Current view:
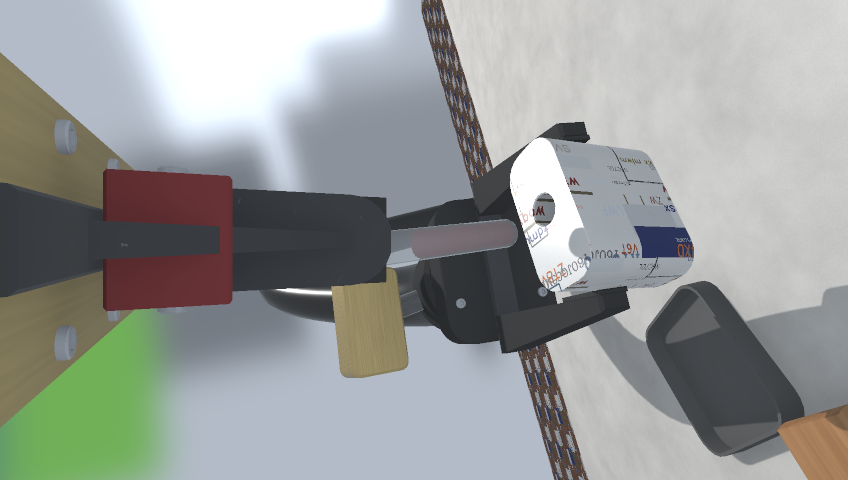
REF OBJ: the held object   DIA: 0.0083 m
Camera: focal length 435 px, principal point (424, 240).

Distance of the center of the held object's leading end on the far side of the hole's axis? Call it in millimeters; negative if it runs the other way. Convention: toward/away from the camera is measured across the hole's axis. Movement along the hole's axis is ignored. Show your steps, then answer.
Leading end at (508, 232), hole at (543, 209)
Gap along the axis ≈ 12.8 mm
Pushed straight in, it lands at (543, 233)
Its miss has a component of 1.0 px to the near side
Scale that way ≈ 2.14 px/mm
Offset = 1.0 / 2.14 = 0.5 mm
Answer: -0.5
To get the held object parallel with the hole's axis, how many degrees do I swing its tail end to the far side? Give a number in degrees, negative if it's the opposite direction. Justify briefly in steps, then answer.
If it were straight, the held object would be seen about 55° from end-on
It's seen about 45° from end-on
Its tail end leans 55 - 45 = 10° to the near side, so its leading end points to the far side
Answer: 10
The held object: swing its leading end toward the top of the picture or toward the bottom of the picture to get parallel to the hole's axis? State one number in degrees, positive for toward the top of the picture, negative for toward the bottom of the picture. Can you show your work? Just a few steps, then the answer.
Leading end at (508, 232)
30 mm back along its center line: (424, 243)
If it were straight, that would be at (414, 231)
The difference has a component of 11.2 px toward the bottom of the picture
At about 3.82 px/mm, that's 11.2 / 3.82 = 2.9 mm
Its tail end leans asin(2.9 / 30) = 6° that way, so its leading end points toward the top of the picture
Answer: -6
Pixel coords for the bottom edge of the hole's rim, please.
(542, 225)
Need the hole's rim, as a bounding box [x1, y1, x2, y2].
[533, 193, 554, 225]
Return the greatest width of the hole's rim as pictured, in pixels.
32 px
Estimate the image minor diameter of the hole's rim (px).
21 px
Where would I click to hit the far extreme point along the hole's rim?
(533, 209)
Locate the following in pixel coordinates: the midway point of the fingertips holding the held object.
(378, 240)
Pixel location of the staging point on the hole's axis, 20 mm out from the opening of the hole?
(487, 206)
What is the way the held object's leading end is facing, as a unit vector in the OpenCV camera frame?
[0.83, -0.10, 0.56]
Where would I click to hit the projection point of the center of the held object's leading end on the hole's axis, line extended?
(508, 207)
